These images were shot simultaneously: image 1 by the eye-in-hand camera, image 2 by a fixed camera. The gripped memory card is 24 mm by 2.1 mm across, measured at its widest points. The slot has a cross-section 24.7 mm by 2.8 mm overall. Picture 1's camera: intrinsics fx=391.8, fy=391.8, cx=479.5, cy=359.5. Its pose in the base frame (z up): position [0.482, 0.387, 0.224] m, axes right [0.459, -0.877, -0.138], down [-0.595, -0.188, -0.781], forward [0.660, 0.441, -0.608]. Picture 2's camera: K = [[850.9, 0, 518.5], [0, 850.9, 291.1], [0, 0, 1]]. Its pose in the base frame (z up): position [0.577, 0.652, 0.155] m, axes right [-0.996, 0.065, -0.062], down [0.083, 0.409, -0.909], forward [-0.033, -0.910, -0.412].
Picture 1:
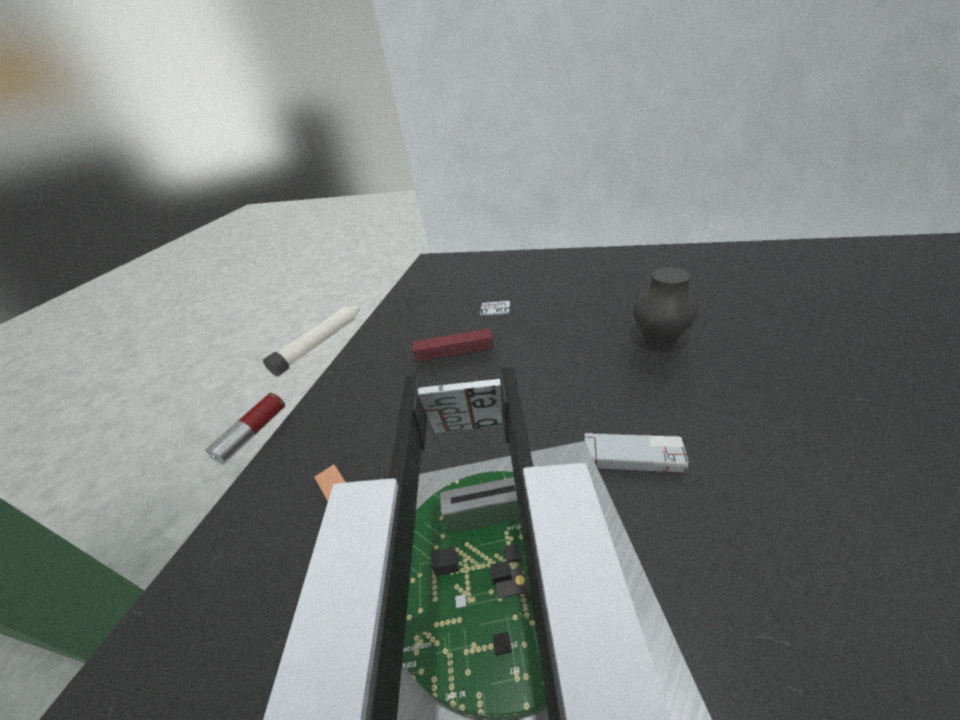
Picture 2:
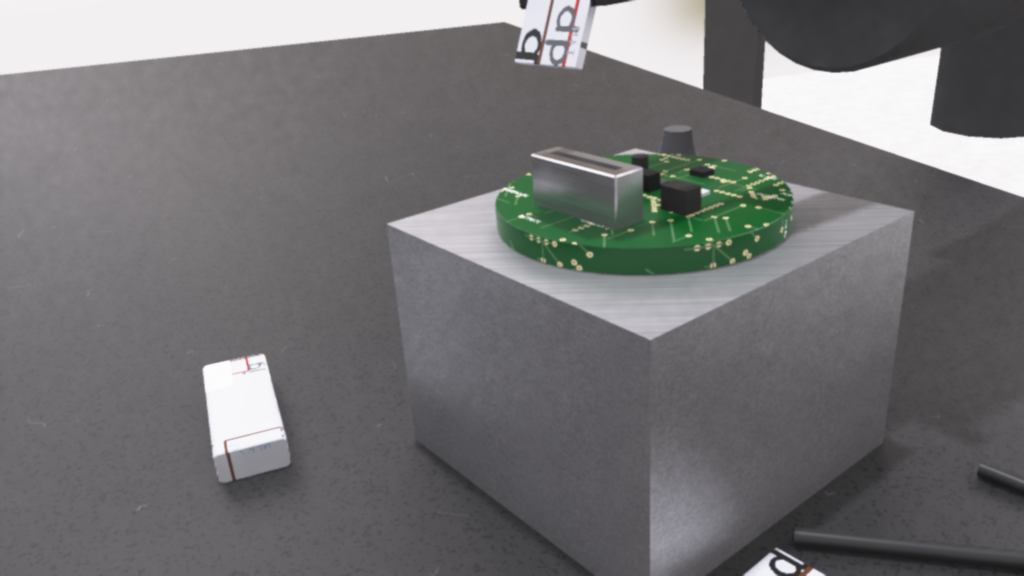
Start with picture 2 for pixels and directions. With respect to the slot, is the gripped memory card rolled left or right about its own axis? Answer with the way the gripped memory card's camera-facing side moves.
Left
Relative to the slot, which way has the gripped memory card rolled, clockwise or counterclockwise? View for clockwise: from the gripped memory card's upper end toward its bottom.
Clockwise
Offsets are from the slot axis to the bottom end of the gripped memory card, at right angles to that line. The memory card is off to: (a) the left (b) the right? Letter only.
a
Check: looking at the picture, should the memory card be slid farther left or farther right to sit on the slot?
Farther right
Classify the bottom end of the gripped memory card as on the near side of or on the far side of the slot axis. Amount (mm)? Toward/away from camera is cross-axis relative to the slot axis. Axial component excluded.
7.6 mm to the near side
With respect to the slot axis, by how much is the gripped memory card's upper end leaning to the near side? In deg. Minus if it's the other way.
-15.5
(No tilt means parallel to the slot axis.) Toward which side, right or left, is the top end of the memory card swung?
right
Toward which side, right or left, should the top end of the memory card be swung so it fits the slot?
left
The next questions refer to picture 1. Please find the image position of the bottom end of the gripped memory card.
(468, 426)
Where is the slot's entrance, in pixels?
(482, 494)
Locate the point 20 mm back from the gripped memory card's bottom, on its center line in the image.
(463, 403)
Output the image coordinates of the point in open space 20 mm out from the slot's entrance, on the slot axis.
(475, 461)
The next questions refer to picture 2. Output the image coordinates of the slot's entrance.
(584, 160)
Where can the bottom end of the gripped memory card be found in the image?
(546, 65)
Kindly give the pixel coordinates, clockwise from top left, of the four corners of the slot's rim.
(549, 153), (557, 151), (623, 167), (615, 170)
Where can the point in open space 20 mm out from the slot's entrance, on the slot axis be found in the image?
(582, 81)
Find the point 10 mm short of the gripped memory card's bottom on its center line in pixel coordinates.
(556, 22)
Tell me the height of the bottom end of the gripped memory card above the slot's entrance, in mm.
25.4
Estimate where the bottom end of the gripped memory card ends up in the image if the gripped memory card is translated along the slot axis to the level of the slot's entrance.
(551, 170)
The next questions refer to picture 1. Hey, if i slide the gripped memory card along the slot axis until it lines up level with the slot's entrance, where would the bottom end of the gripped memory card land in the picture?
(478, 469)
